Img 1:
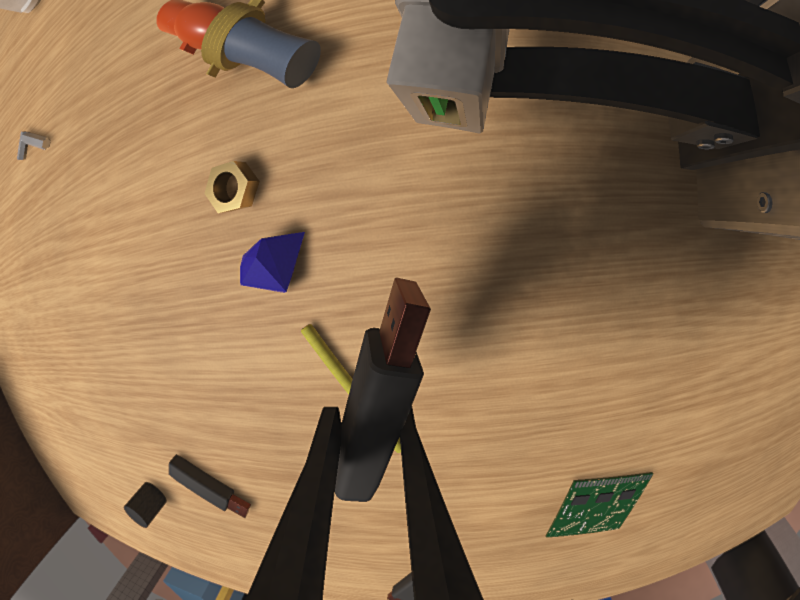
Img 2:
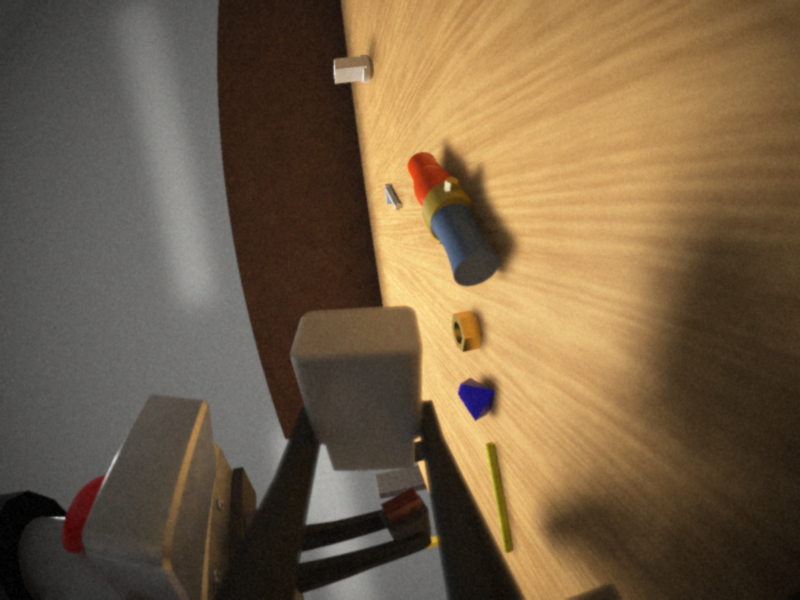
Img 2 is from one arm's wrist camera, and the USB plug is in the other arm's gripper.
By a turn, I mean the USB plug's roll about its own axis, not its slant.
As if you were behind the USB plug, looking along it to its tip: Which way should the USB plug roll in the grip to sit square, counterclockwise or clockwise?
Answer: counterclockwise

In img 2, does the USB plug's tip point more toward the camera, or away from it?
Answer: toward

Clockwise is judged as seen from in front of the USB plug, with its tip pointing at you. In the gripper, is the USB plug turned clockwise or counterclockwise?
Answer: counterclockwise
